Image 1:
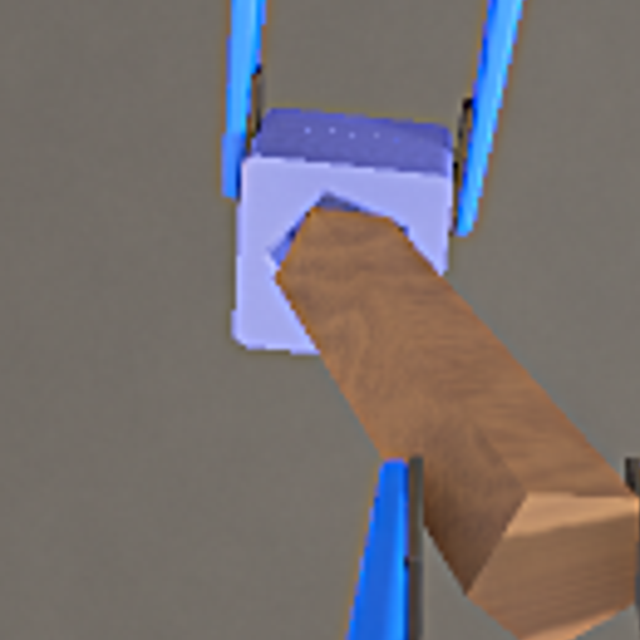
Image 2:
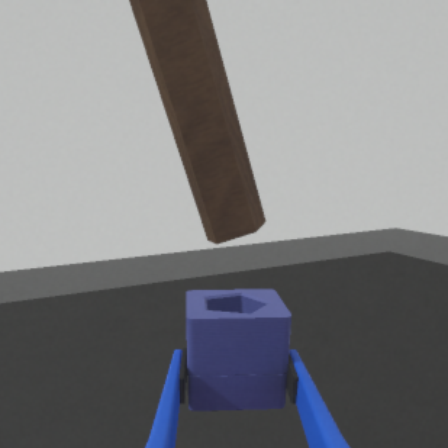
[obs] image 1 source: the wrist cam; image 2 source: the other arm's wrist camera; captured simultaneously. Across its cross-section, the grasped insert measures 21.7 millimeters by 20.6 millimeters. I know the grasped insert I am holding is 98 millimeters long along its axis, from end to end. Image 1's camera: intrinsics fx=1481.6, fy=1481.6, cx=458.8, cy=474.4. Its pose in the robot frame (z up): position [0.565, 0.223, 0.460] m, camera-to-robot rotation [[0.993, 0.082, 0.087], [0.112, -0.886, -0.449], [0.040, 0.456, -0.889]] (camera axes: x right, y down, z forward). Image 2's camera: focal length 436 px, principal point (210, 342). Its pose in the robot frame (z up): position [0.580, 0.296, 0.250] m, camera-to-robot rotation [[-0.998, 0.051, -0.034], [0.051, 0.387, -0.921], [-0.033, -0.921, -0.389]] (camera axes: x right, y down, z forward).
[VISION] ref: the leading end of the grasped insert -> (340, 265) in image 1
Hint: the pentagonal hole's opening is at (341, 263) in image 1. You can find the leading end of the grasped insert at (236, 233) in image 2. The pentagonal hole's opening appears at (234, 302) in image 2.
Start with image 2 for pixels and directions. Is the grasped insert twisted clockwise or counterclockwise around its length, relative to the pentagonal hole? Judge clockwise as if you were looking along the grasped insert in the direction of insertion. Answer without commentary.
counterclockwise
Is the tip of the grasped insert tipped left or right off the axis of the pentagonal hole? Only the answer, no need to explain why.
right
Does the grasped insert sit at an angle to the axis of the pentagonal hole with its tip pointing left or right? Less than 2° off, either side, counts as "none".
right
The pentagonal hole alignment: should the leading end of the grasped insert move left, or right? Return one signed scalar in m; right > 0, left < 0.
-0.0001
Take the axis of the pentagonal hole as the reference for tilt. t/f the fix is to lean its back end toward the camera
false
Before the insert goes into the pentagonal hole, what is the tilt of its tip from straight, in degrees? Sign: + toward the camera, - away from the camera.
-2.1°
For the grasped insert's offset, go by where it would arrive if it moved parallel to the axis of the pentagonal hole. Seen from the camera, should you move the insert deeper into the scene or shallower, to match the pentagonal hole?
Deeper
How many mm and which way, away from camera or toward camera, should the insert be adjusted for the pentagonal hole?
9.5 mm away from the camera.
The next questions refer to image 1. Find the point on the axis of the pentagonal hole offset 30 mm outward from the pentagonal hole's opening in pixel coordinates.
(330, 321)
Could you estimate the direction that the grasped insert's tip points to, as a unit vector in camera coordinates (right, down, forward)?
[-0.32, -0.46, 0.83]
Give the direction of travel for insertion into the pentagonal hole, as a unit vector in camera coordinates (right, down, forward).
[-0.01, -0.45, 0.89]
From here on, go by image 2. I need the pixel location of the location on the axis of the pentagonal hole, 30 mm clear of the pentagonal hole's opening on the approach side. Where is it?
(236, 224)
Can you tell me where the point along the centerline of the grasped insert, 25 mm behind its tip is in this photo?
(214, 158)
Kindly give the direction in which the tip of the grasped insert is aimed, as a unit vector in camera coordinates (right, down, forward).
[0.31, 0.87, 0.38]
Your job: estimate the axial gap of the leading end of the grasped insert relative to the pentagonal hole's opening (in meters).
0.0282
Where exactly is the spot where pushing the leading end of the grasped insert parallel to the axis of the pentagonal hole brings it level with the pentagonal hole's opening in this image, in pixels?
(234, 310)
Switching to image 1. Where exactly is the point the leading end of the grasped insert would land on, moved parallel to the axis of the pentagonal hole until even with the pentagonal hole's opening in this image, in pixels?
(350, 214)
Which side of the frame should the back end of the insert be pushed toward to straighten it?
Left
